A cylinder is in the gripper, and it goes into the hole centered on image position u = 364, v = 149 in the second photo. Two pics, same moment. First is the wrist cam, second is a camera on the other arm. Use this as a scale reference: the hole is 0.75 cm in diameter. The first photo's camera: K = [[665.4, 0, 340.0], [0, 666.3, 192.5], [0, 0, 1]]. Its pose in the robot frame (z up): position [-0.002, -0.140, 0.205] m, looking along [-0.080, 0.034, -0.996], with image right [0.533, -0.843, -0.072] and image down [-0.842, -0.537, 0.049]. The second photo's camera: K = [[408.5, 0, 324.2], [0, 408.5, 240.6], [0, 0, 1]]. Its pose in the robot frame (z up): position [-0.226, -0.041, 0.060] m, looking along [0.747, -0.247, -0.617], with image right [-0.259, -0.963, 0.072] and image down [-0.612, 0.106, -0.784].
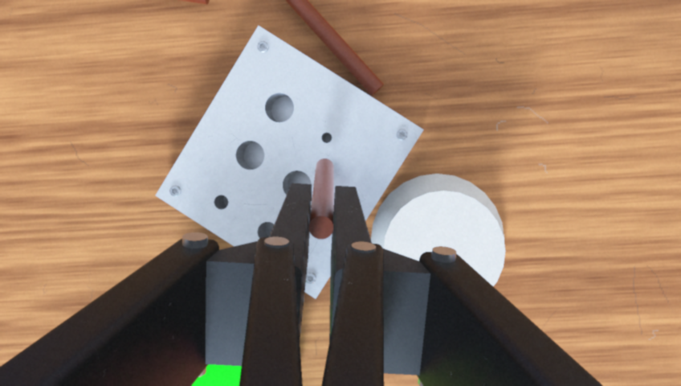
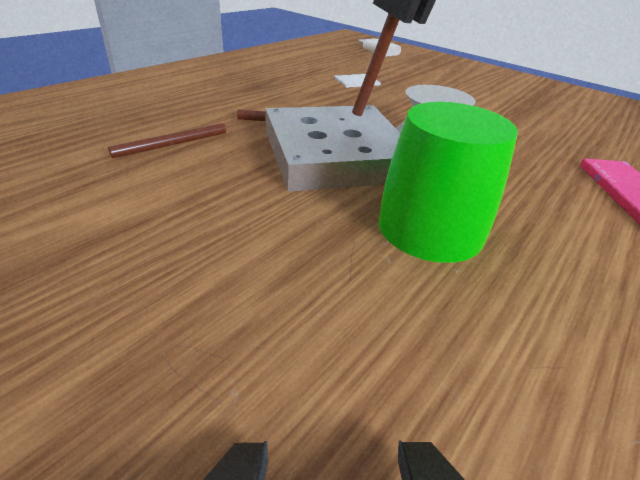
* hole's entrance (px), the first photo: (267, 232)
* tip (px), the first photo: (324, 167)
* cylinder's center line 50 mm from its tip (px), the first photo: (322, 210)
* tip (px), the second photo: (357, 113)
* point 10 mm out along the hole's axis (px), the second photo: (367, 131)
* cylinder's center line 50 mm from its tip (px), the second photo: (392, 19)
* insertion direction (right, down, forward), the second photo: [-0.07, 0.78, 0.62]
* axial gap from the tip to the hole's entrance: 6.8 mm
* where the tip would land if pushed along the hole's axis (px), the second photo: (355, 125)
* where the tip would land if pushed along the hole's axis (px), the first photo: (326, 167)
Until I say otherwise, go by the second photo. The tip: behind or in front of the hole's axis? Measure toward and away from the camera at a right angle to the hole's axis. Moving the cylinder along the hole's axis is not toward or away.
behind
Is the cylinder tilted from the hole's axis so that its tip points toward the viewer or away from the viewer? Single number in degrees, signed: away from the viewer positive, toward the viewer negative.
+4.0
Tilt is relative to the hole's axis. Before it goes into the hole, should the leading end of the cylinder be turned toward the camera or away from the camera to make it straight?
toward
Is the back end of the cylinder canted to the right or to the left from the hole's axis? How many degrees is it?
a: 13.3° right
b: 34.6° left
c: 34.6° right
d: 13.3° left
a
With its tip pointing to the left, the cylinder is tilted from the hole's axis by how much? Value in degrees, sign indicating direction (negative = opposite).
+13.3
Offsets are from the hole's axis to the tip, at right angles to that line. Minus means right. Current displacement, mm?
6.6 mm
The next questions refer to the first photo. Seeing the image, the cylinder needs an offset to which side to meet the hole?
The left
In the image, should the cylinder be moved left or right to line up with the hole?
Left
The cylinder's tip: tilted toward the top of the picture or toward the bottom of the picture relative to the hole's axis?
up
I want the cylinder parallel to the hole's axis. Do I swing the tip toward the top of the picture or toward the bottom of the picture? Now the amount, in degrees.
down, 13.1°
